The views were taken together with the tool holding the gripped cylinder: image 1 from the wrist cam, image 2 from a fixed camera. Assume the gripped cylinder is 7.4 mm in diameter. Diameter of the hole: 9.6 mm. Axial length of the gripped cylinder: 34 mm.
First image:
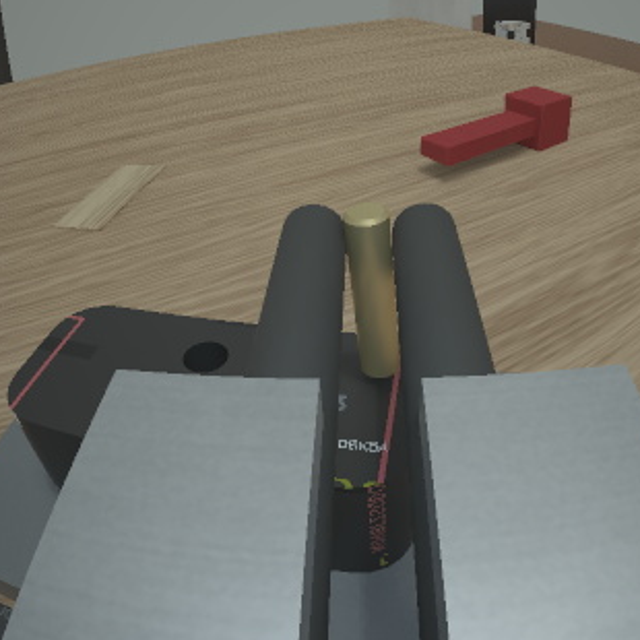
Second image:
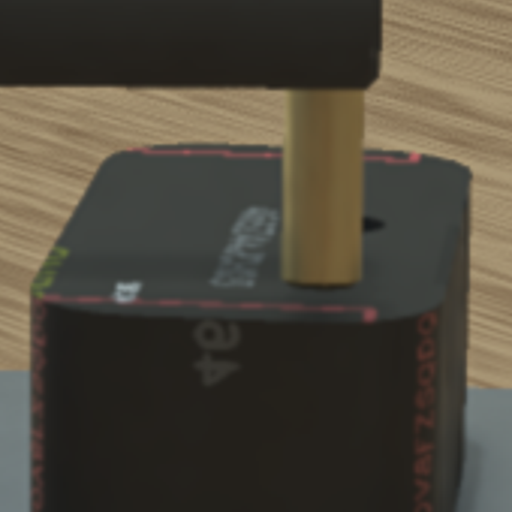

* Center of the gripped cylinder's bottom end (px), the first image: [380, 367]
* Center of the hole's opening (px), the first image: [205, 356]
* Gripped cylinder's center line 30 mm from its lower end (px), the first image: [367, 230]
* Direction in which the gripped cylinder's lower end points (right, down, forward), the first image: [0.08, 0.90, 0.42]
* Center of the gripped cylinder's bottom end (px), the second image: [321, 285]
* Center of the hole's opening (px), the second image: [337, 223]
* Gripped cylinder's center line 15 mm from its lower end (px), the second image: [323, 125]
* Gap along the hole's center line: 2 mm
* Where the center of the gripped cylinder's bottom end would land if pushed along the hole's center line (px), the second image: [320, 301]
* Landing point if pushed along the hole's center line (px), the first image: [381, 372]
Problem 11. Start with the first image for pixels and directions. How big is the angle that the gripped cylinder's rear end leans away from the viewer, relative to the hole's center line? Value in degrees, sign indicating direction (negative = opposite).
+1
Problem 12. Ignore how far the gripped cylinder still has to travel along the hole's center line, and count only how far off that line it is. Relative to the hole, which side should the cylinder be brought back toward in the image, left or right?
Left
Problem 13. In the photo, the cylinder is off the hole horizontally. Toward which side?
The right side
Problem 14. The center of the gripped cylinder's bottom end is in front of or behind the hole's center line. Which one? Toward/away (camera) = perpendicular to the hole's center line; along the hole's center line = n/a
In front
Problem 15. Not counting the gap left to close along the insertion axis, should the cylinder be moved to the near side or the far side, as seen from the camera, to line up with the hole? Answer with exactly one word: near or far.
far
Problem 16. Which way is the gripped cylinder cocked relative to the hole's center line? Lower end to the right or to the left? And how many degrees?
Right, 3°
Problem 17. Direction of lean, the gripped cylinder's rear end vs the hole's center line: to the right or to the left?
Left
